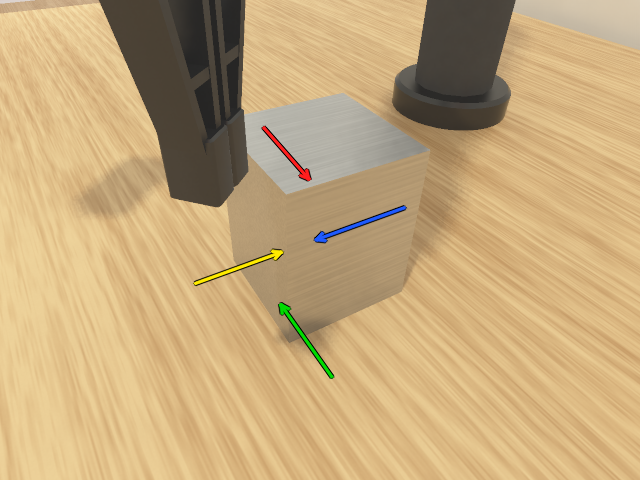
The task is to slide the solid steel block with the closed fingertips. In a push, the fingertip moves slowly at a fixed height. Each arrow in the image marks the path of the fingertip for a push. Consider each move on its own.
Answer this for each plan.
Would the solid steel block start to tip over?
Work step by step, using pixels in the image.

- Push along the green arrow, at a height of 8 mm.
Center of mass: [317, 213]
Path: [331, 376] to [280, 304]
The push is 8 mm up, and the edge of the base is 34 mm past the center of mass.
Tipping takes table friction over about 4.2, and most tables have less.
Answer: No.

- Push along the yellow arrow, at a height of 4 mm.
Center of mass: [317, 213]
Path: [195, 283] to [281, 252]
The push is 4 mm up, and the edge of the base is 33 mm past the center of mass.
Tipping takes table friction over about 8.2, and most tables have less.
Answer: No.
